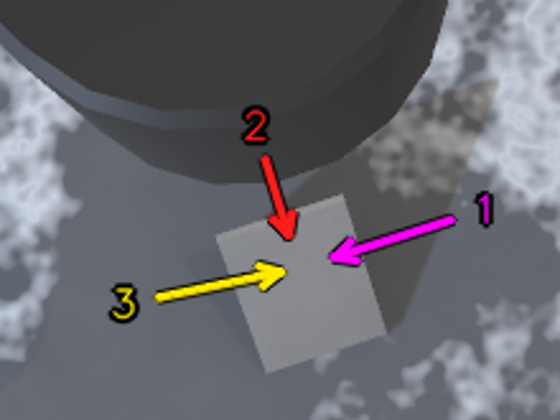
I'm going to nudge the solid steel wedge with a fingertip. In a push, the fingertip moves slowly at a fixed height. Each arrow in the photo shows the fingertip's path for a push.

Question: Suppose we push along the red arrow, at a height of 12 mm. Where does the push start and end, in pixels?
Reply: From [265, 159] to [288, 235]

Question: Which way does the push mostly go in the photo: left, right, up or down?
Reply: down

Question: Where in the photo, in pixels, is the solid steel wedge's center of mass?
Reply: [299, 270]

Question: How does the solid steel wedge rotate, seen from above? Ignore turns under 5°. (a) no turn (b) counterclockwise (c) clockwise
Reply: a
